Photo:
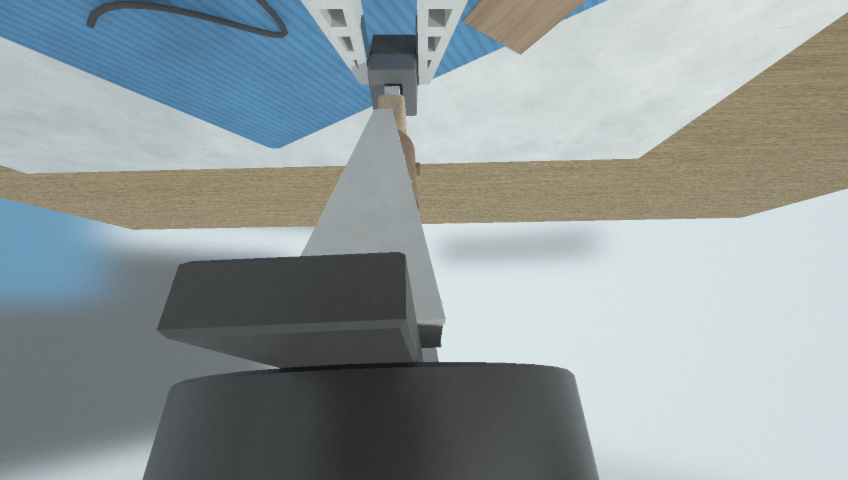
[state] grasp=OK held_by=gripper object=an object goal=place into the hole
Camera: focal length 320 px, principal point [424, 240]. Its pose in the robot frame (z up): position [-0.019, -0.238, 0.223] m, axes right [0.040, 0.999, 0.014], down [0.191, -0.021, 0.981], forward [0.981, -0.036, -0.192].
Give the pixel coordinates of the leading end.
[393, 95]

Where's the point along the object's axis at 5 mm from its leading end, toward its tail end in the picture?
[393, 104]

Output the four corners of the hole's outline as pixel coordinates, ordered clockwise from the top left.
[383, 84], [401, 84], [402, 105], [386, 105]

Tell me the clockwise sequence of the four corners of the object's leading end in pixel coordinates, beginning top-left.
[384, 86], [399, 85], [401, 103], [387, 104]

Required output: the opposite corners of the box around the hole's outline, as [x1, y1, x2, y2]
[383, 84, 402, 105]

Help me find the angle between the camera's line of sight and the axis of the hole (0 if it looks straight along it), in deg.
36°

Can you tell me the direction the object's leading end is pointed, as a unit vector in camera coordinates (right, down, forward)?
[-0.04, -0.88, 0.46]

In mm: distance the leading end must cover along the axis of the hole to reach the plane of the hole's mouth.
2.6 mm

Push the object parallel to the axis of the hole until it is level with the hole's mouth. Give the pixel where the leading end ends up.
[393, 90]

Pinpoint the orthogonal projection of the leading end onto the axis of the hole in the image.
[393, 99]

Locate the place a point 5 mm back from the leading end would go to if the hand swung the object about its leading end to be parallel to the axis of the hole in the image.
[392, 103]

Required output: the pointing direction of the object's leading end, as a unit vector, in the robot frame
[0.29, -0.04, -0.96]

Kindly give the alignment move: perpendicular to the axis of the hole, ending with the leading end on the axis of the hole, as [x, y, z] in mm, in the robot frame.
[1.8, -0.2, 0.6]

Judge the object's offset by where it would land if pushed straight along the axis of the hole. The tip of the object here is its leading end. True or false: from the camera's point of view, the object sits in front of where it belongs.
True

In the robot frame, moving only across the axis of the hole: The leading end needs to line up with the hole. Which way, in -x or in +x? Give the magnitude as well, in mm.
+x, 1.8 mm

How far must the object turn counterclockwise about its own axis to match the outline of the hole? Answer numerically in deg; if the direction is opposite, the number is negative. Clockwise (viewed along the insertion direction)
-1

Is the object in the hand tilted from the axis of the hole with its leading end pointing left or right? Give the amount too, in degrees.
left, 3°

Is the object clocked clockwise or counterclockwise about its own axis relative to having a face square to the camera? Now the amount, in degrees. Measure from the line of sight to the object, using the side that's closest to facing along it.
counterclockwise, 6°

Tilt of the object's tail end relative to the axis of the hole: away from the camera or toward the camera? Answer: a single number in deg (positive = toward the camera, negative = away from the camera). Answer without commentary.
-2
